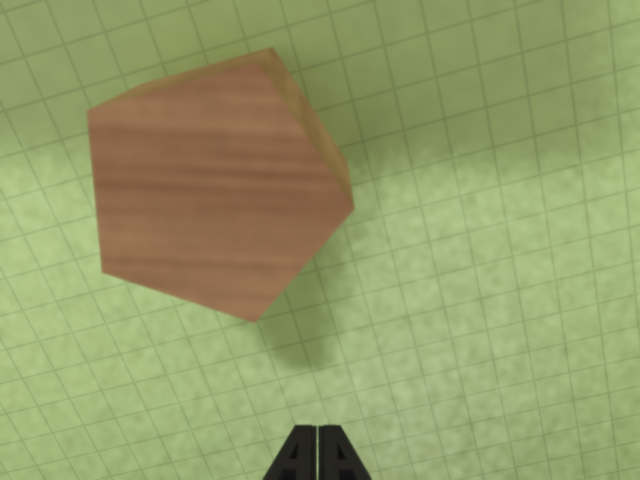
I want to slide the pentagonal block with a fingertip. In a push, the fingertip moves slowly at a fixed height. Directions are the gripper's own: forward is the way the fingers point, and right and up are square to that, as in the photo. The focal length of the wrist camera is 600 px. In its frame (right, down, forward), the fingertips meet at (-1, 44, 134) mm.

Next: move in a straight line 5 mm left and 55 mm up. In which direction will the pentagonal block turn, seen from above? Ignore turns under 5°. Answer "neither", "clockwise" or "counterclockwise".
counterclockwise
